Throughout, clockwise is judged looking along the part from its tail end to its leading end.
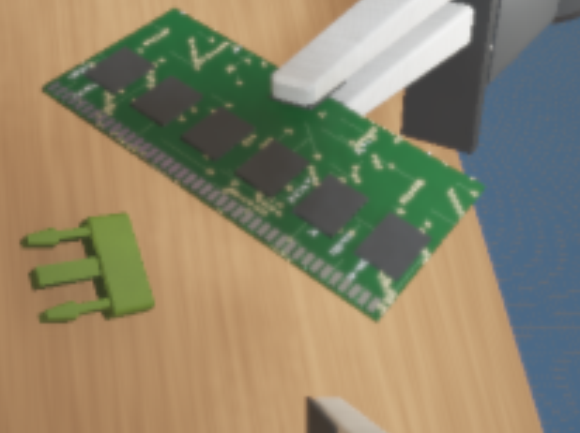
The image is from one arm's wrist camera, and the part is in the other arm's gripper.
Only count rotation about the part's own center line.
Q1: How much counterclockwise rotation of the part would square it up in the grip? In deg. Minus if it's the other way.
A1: -18.4
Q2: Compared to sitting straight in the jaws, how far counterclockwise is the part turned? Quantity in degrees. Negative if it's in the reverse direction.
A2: +18.4
